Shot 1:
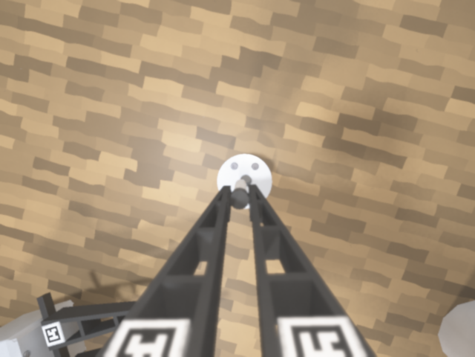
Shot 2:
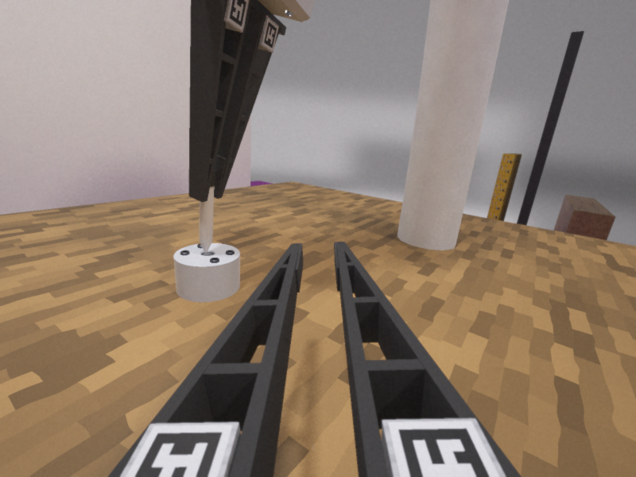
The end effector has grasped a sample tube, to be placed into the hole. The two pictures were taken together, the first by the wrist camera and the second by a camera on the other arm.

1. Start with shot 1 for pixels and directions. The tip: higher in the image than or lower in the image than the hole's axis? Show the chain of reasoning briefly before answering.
Tip at (240, 182), hole at (245, 180)
Gap along the axis ≈ 3.0 mm
Pushed straight in, it lands at (240, 182)
Its miss has a component of 1.8 px down in the image
Scale that way ≈ 1.11 px/mm
Offset = 1.8 / 1.11 = 1.6 mm
Final answer: lower

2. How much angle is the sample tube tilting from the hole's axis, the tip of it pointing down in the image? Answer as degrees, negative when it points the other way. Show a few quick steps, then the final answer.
Tip at (240, 182)
50 mm back along its center line: (239, 195)
If it were straight, that would be at (237, 192)
The difference has a component of 3.0 px down in the image
At about 1.47 px/mm, that's 3.0 / 1.47 = 2.0 mm
Its back end leans asin(2.0 / 50) = 2° that way, so its tip points up in the image
Final answer: -2

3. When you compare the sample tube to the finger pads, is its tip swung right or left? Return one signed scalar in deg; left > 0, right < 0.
0
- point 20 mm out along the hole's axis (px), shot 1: (245, 183)
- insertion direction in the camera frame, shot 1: [0.06, -0.11, 0.99]
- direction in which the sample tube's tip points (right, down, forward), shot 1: [0.03, -0.15, 0.99]
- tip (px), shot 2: (205, 251)
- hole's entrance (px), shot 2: (207, 253)
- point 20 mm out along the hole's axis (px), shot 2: (207, 228)
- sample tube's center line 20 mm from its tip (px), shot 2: (206, 226)
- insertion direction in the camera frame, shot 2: [-0.07, 0.95, 0.31]
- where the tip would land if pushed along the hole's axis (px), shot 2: (205, 255)

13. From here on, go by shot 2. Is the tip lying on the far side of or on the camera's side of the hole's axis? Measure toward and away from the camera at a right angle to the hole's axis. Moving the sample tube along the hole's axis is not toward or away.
camera's side

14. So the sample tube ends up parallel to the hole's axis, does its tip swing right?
yes

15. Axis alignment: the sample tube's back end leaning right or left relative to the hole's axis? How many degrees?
3° right
